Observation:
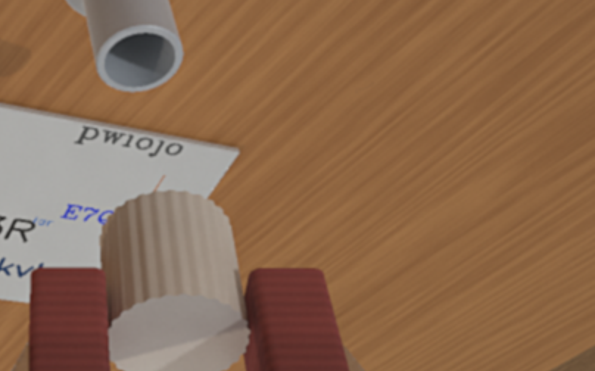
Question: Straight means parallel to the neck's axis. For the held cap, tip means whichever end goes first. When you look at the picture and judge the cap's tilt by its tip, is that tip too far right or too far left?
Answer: The tip is too far right.
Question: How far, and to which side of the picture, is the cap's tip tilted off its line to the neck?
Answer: 5° to the right
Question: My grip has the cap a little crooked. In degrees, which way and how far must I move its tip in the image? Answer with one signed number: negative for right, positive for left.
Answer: 5°
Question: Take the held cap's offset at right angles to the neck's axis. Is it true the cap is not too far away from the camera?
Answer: No
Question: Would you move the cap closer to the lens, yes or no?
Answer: Yes
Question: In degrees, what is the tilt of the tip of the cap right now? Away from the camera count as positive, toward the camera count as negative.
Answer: +7°
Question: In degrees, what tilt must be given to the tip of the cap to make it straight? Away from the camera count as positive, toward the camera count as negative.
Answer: -7°
